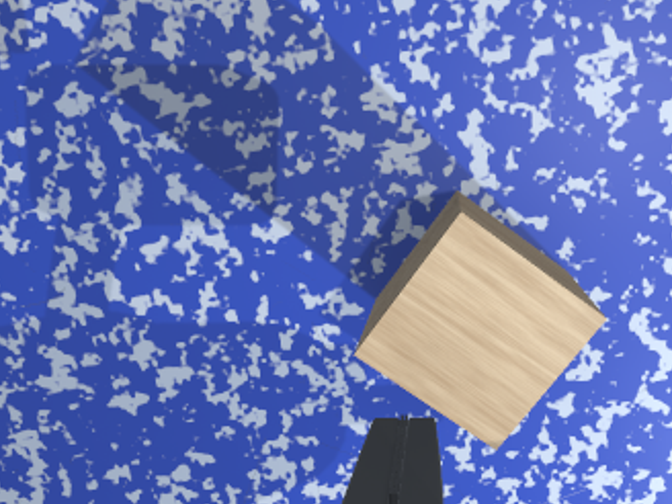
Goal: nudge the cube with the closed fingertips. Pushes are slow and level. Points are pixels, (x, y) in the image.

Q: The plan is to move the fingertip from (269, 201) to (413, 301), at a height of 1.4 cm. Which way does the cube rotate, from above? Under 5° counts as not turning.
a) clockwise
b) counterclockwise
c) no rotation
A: b

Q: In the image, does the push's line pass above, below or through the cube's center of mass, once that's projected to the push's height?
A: Below it

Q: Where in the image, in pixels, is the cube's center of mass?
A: (474, 307)

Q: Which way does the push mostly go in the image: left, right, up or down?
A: right
